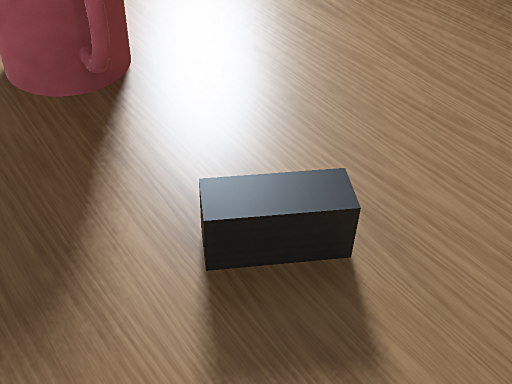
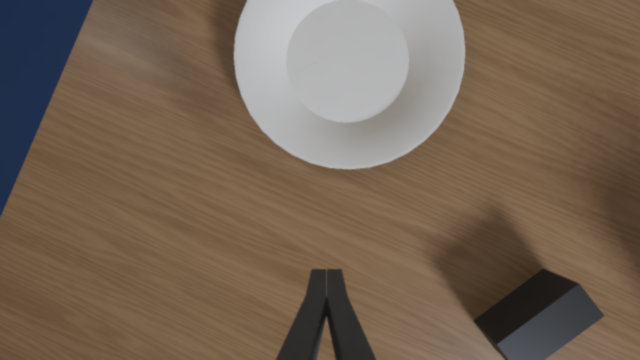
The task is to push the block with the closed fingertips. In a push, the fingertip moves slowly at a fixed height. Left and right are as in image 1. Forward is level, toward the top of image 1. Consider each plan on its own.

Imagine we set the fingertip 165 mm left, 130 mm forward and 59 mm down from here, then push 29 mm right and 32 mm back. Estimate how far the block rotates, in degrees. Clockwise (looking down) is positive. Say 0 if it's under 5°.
-30

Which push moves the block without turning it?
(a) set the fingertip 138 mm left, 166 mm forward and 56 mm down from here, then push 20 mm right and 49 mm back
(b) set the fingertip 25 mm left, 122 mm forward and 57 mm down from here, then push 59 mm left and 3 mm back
(b)

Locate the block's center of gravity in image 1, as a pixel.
(276, 218)

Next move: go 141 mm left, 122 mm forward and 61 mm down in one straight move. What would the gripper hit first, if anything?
The block
